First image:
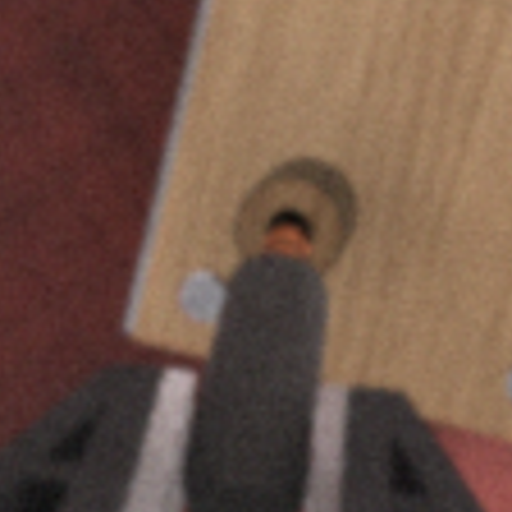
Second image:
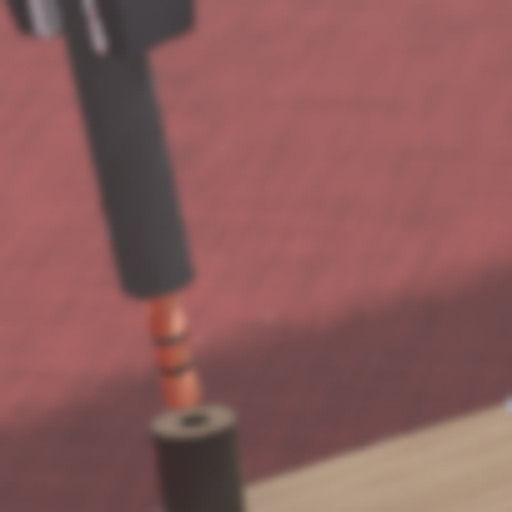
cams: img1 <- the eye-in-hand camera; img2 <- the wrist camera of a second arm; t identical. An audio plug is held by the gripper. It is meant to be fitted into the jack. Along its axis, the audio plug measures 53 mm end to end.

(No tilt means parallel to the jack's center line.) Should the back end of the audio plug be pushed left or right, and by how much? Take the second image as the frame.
Right, 5°
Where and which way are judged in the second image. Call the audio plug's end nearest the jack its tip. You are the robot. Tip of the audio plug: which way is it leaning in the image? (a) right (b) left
a
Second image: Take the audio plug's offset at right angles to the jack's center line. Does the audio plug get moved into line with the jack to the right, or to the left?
right
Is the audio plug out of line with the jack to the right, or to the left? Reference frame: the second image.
left
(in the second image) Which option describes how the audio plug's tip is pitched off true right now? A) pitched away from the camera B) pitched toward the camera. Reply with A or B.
A
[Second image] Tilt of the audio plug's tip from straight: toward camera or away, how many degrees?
Away, 8°
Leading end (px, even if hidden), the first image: (286, 246)
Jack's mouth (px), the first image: (289, 231)
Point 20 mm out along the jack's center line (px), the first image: (259, 269)
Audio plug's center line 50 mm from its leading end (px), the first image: (240, 505)
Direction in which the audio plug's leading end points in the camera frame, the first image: [0.07, -0.18, 0.98]
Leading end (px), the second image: (184, 404)
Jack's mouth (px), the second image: (193, 421)
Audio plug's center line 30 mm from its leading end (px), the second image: (125, 135)
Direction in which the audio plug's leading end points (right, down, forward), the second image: [0.16, 0.89, 0.42]
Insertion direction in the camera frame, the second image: [0.09, 0.96, 0.28]
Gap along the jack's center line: 0.21 cm
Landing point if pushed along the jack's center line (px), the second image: (187, 423)
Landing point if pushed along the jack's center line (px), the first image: (288, 242)
